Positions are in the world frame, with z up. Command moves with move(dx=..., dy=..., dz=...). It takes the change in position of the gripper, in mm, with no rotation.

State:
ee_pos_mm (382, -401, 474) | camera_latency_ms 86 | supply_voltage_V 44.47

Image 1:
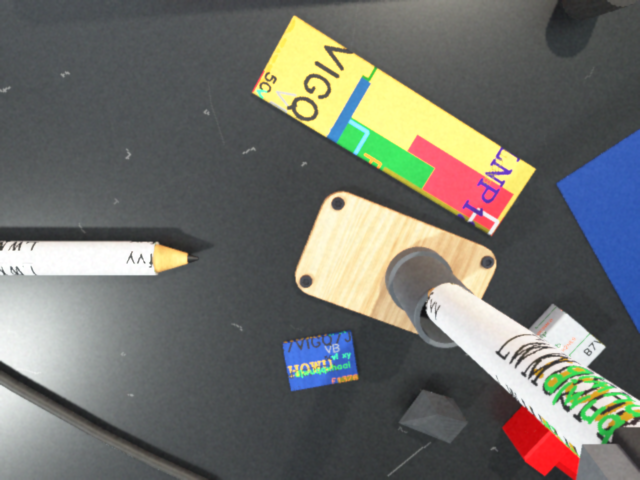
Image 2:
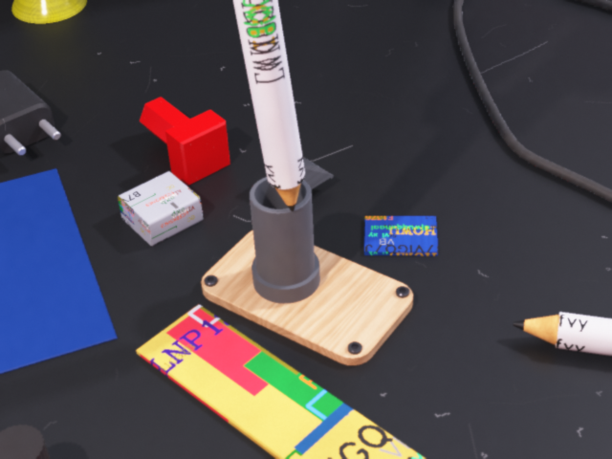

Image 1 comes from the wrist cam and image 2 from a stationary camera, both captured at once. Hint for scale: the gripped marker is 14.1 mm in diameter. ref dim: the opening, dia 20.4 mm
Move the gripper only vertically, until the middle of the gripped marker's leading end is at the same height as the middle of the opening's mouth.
move(dx=0, dy=0, dz=0)
